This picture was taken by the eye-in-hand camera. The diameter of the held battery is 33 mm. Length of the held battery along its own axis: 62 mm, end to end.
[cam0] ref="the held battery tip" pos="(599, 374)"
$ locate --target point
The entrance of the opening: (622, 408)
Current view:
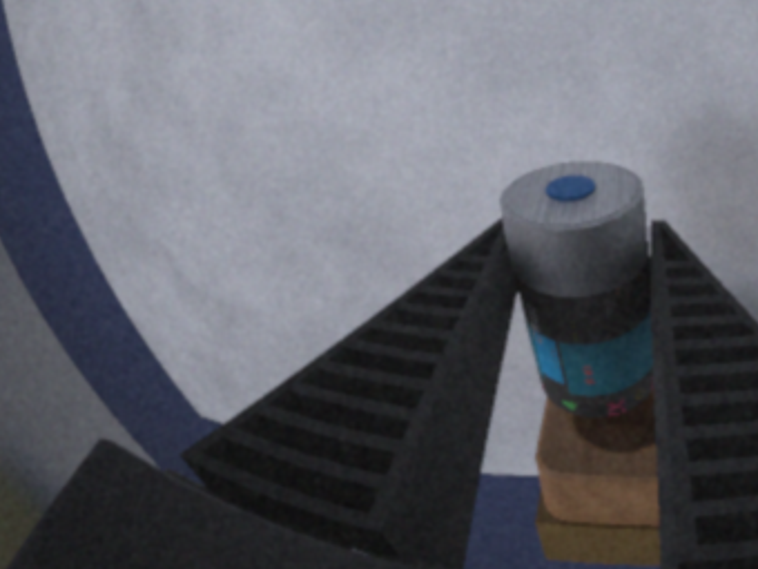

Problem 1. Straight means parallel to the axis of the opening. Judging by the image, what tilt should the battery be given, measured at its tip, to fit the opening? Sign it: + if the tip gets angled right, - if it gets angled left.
-5°
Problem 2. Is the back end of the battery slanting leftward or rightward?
It slants leftward.
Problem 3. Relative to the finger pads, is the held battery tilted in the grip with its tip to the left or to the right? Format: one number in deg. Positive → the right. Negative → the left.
5
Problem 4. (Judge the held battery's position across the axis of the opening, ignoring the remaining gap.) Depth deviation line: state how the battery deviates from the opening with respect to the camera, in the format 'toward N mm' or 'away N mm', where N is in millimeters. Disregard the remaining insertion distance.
toward 9 mm
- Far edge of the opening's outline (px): (621, 372)
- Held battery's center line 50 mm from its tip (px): (576, 231)
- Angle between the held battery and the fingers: 92°
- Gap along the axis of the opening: 30 mm
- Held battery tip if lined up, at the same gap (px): (623, 351)
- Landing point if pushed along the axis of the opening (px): (601, 431)
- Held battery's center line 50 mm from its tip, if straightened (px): (596, 236)
